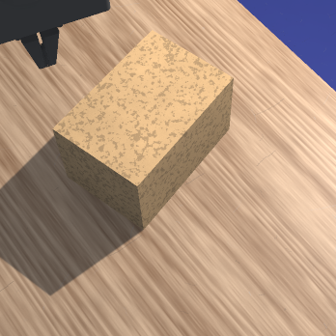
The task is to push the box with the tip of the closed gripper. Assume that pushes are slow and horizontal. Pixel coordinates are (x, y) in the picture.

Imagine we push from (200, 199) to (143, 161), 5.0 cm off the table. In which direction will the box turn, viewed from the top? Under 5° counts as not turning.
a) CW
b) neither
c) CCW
a
